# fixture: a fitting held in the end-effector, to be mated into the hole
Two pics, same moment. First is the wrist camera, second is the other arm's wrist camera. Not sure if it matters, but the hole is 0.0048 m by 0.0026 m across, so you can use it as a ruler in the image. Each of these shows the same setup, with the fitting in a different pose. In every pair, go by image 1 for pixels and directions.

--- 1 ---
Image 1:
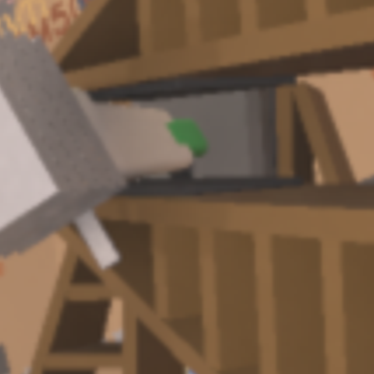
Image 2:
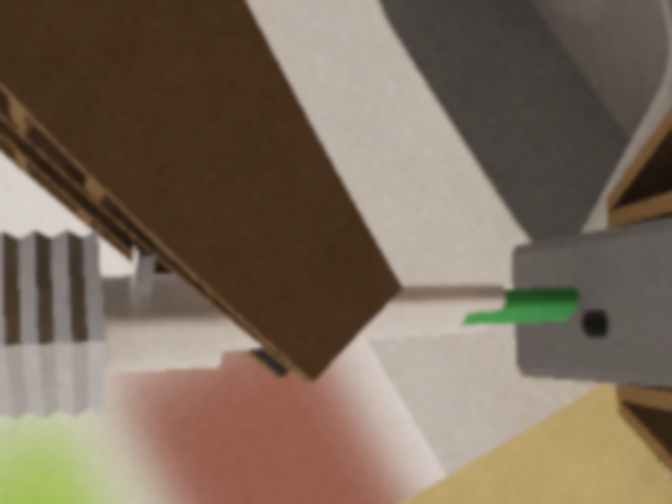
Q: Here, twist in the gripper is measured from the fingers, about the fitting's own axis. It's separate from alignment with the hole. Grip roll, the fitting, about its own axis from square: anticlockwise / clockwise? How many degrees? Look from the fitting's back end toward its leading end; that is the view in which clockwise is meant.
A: anticlockwise, 28 degrees
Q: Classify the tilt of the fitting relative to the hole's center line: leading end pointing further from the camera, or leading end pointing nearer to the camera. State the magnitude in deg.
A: 0 degrees
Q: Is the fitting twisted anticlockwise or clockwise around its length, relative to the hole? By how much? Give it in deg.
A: anticlockwise, 28 degrees
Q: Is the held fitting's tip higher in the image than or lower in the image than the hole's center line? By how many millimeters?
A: higher, 2.2 mm

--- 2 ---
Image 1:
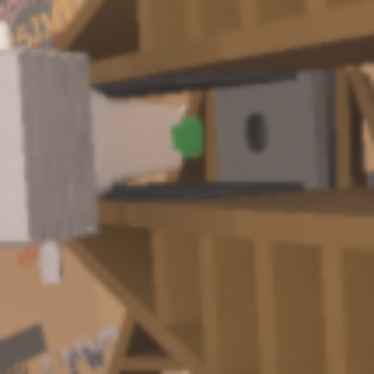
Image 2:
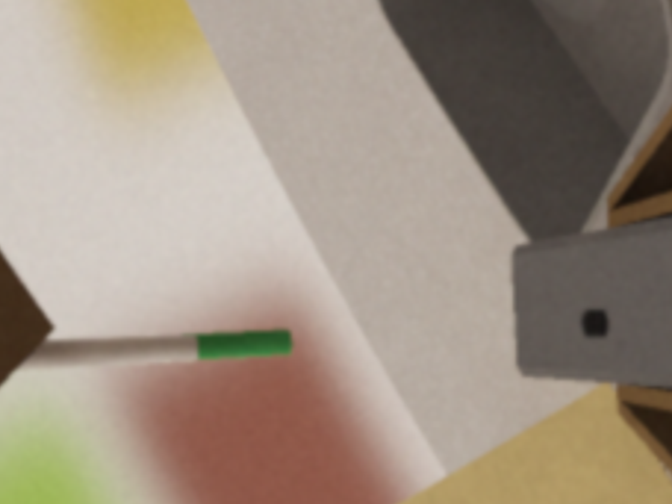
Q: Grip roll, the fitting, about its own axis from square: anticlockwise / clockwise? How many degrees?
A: 0 degrees
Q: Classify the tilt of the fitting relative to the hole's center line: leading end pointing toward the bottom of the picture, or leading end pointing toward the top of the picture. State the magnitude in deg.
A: 0 degrees
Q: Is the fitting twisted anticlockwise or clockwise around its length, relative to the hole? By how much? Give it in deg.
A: 0 degrees
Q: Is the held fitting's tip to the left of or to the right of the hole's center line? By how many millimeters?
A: 0.0 mm

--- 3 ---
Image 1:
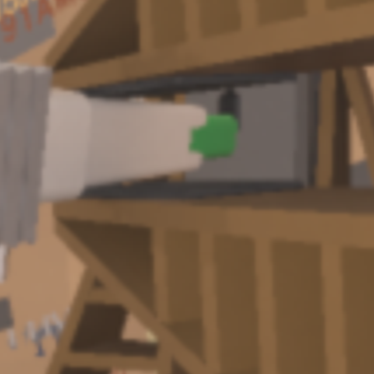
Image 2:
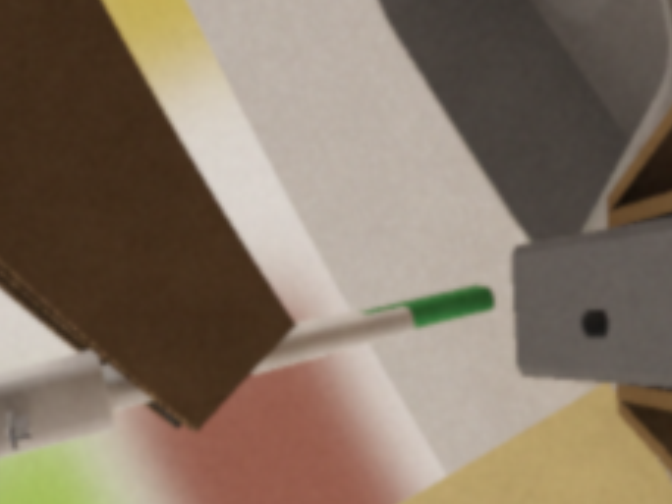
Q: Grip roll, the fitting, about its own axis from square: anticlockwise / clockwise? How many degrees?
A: clockwise, 10 degrees
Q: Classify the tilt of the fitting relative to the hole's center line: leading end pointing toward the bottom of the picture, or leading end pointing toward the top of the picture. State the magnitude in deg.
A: 0 degrees
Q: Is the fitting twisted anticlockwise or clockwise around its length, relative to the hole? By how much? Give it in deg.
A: clockwise, 7 degrees
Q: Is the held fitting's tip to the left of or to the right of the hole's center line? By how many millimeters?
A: right, 2.8 mm
